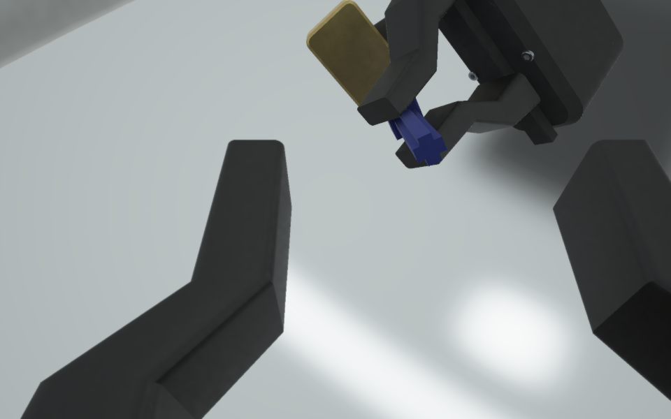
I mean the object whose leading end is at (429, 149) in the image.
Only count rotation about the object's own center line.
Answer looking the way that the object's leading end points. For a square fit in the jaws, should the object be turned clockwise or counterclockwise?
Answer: clockwise
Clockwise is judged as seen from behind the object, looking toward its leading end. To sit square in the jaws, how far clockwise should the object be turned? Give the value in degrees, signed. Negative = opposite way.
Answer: 16
